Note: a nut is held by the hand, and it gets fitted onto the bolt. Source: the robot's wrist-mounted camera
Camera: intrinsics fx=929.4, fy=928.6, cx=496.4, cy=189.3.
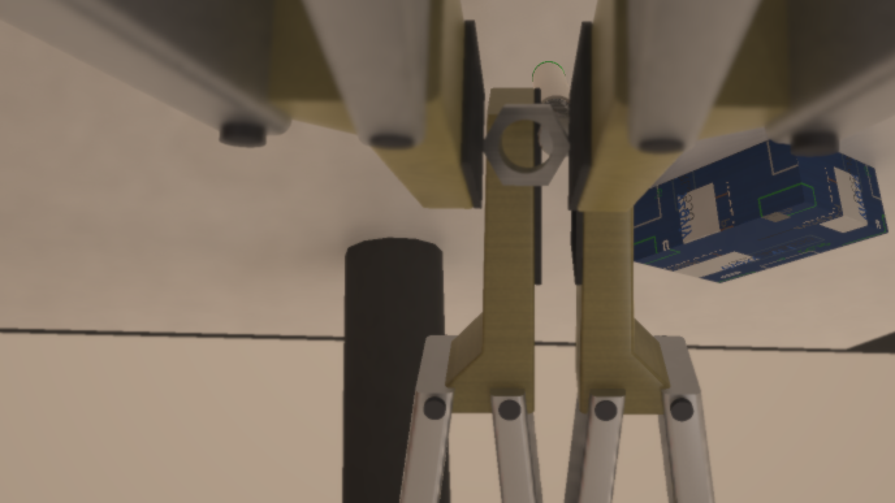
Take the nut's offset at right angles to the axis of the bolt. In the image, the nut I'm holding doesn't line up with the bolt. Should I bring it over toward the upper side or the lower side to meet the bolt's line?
lower

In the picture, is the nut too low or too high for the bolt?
It's too high in the picture.

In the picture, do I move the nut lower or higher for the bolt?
Move it lower in the picture.

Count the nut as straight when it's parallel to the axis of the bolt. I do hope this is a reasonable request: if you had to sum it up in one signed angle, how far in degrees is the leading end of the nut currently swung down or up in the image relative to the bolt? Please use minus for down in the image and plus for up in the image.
-3°

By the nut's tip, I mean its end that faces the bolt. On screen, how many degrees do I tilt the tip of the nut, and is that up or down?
3°, up

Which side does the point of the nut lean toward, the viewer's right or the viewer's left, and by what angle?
The viewer's right, 3°

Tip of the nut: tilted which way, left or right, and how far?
3° to the right

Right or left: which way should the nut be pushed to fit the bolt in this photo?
It should be pushed to the right.
